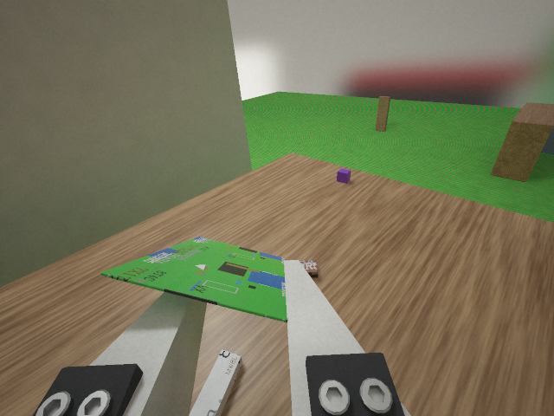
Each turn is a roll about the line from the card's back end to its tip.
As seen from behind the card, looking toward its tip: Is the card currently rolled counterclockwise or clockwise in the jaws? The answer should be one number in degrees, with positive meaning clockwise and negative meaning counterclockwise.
17.1

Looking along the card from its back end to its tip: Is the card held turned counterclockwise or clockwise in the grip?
Clockwise
